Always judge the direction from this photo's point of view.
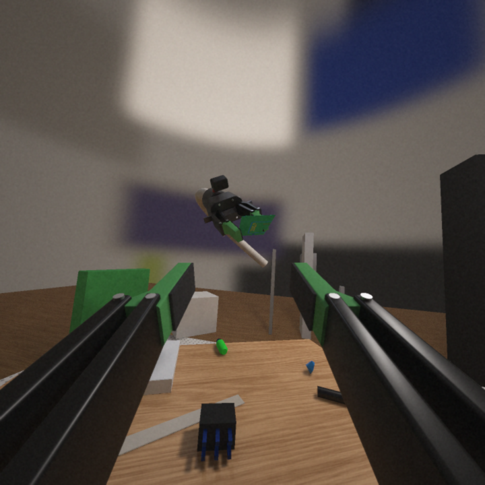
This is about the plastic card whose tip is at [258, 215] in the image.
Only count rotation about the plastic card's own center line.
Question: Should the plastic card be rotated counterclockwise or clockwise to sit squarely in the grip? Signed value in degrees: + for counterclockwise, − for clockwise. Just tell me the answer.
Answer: 20.2
